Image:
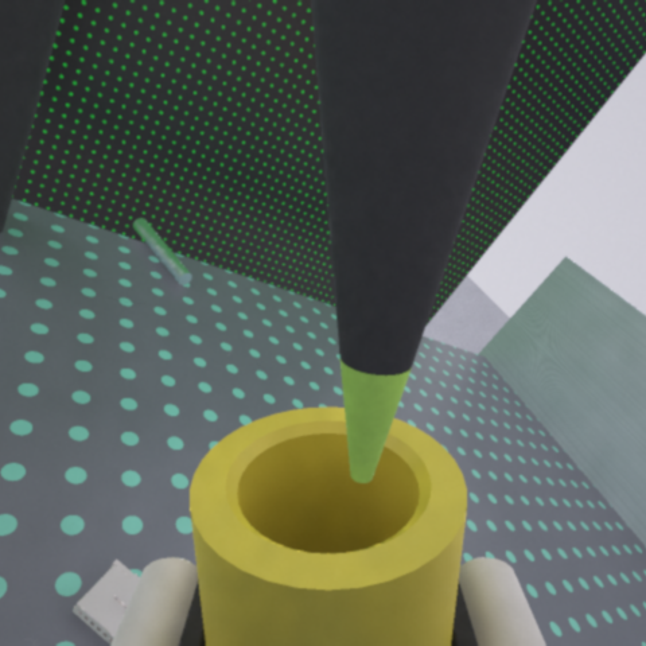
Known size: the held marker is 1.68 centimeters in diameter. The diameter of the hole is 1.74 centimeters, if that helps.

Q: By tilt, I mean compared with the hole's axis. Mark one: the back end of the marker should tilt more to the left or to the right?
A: left
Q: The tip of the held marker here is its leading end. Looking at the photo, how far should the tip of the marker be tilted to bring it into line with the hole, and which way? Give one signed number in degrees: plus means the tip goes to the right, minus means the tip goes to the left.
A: 5°
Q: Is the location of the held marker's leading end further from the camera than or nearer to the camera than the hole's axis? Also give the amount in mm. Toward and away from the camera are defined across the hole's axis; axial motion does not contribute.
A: 8 mm nearer
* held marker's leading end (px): [361, 475]
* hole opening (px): [328, 474]
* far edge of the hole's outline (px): [331, 425]
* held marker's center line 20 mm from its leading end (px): [394, 207]
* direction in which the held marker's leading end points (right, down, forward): [-0.08, 0.94, 0.33]
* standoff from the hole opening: 6 mm
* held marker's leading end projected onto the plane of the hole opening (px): [359, 538]
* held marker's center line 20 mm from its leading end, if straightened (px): [369, 206]
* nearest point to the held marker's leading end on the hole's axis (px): [328, 419]
